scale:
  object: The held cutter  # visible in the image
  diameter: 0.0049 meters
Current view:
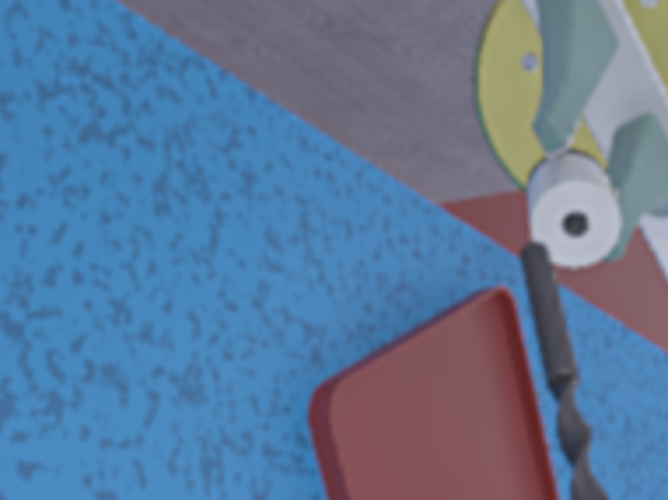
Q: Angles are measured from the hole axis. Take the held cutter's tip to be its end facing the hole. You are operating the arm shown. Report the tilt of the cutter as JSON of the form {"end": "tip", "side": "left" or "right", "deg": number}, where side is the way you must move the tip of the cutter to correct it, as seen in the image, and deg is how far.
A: {"end": "tip", "side": "right", "deg": 2}
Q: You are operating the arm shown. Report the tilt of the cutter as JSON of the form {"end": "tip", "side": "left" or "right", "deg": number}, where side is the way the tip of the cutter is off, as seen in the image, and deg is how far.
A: {"end": "tip", "side": "left", "deg": 2}
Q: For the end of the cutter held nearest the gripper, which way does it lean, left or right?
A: right
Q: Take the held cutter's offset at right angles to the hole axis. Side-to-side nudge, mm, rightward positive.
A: 8 mm
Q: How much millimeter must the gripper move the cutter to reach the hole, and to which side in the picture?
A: 8 mm to the right
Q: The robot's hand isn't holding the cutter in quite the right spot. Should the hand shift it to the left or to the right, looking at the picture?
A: It should shift it to the right.
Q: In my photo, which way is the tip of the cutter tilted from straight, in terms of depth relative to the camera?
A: Toward the camera
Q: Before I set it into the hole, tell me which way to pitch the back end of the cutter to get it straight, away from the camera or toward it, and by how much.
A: Toward the camera by 17°
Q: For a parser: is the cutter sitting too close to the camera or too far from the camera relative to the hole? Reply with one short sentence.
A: It is too close to the camera.
